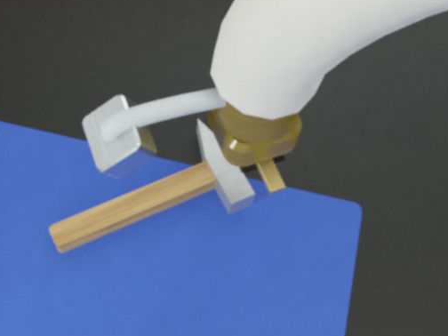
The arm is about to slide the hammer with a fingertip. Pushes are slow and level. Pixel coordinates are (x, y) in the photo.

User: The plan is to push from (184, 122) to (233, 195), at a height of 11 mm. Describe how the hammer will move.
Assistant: It slides along with almost no turn.
